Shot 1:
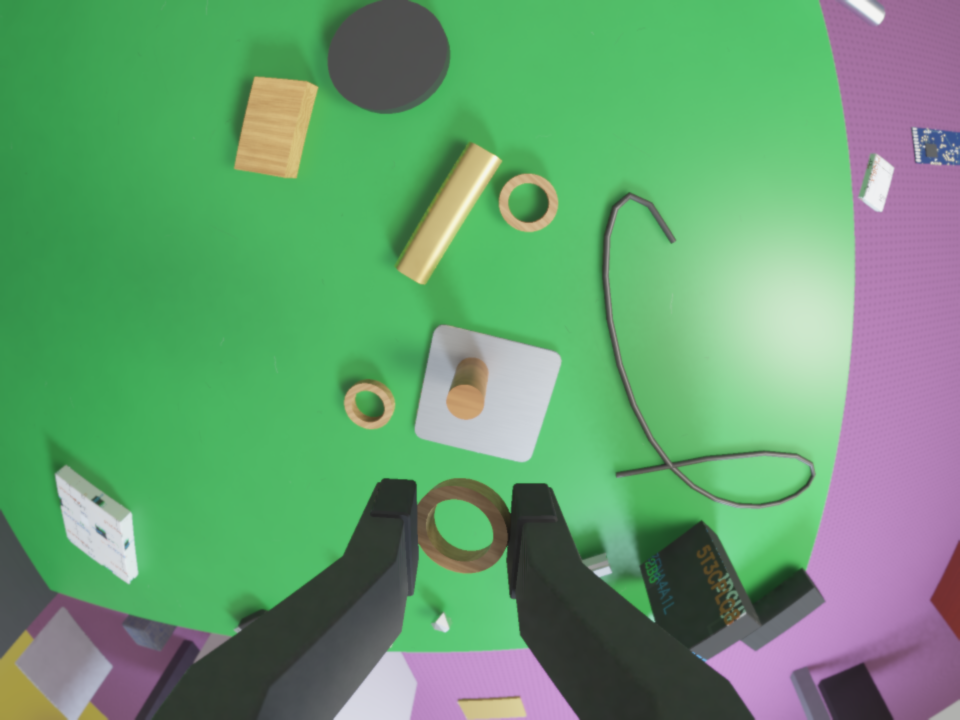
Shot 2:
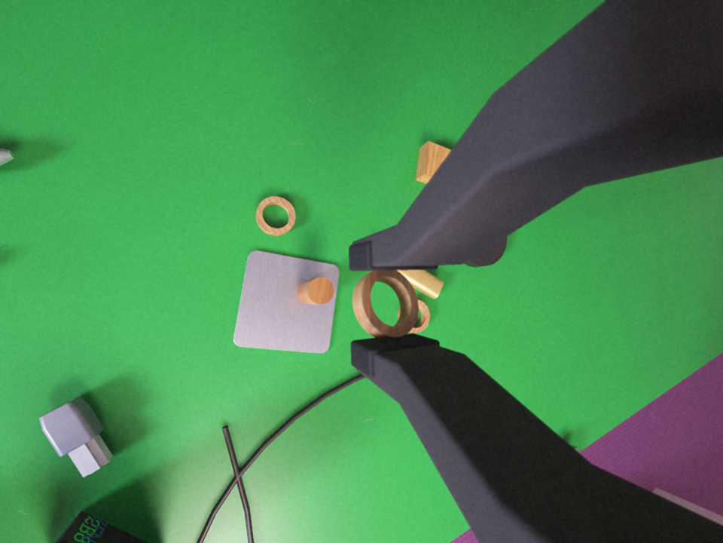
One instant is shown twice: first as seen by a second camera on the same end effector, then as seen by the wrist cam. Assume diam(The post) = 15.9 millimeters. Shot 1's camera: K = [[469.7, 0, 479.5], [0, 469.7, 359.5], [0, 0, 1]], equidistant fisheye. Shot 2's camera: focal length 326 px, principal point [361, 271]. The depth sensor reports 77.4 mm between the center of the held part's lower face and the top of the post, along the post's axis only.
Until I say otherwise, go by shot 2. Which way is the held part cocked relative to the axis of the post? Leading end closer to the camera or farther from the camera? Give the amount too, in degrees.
13 degrees closer
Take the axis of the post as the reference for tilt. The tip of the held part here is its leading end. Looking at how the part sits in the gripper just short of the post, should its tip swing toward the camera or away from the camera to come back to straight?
Its tip should swing 13° away from the camera.
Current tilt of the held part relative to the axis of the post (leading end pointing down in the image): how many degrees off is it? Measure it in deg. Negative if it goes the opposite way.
13
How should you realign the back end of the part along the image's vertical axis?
Tilt it down
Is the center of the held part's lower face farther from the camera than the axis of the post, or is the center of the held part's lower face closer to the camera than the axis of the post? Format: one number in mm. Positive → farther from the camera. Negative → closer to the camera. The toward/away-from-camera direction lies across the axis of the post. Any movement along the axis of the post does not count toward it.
1.6
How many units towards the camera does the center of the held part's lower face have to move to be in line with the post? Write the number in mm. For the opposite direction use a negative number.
1.6
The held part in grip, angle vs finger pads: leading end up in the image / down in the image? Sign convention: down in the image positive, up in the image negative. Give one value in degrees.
17
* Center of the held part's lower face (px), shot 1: [466, 521]
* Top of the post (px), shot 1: [465, 402]
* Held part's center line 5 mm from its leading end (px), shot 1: [460, 529]
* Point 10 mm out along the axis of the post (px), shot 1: [462, 413]
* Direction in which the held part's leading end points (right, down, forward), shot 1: [0.28, -0.11, 0.96]
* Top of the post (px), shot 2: [321, 290]
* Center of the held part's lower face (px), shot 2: [381, 304]
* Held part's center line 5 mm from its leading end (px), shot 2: [389, 301]
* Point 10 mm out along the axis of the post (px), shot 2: [325, 290]
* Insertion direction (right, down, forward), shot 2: [-0.37, 0.09, 0.92]
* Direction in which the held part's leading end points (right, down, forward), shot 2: [-0.54, 0.30, 0.79]
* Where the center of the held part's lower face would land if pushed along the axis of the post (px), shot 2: [324, 303]
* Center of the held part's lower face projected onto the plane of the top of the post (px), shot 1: [484, 400]
